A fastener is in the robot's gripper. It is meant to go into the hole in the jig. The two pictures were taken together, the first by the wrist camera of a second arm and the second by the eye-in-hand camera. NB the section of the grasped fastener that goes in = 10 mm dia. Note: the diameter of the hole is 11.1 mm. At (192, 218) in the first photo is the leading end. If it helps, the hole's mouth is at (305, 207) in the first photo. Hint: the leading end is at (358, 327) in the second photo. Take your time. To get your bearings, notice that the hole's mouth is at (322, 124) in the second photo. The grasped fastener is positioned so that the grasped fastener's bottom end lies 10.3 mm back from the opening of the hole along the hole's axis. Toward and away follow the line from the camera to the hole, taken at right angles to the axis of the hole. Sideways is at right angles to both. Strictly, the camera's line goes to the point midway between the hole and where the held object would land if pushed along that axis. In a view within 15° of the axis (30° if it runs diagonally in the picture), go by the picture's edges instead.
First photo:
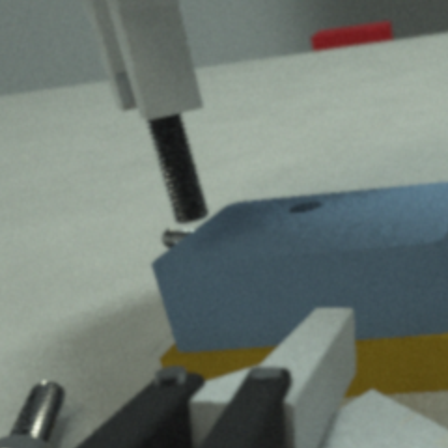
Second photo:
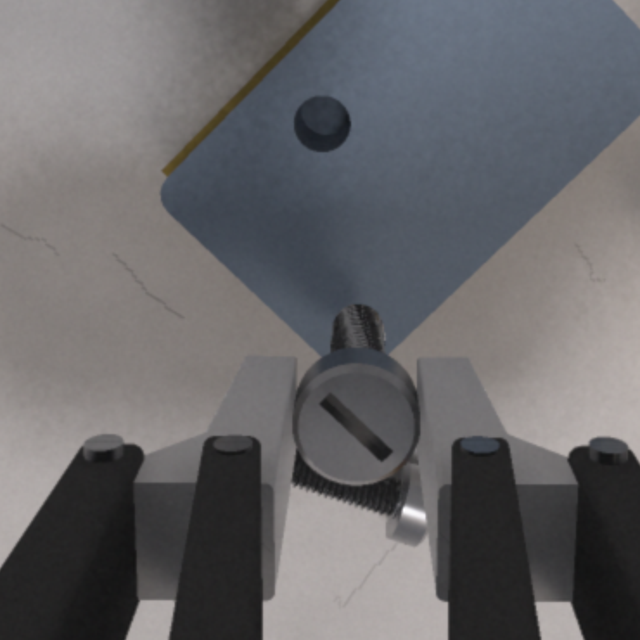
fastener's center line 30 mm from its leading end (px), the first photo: (165, 121)
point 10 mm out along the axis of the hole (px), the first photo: (299, 179)
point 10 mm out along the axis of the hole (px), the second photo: (320, 130)
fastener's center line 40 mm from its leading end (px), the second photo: (356, 412)
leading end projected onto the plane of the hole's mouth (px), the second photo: (358, 310)
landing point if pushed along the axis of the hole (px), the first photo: (201, 249)
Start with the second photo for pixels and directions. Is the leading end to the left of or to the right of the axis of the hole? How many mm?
right, 7 mm
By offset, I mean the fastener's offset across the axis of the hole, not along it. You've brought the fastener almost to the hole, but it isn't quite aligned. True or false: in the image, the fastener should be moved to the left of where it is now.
True
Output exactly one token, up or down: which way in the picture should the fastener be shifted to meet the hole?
up
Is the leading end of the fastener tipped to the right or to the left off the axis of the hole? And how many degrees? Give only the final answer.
0°
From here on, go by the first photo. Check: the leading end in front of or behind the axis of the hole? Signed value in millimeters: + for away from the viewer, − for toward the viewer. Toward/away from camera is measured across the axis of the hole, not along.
-18
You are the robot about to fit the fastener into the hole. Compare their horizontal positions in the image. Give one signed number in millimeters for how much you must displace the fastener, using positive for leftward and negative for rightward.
-34 mm
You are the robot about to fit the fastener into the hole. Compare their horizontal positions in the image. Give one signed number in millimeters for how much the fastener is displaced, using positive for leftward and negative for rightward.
+34 mm
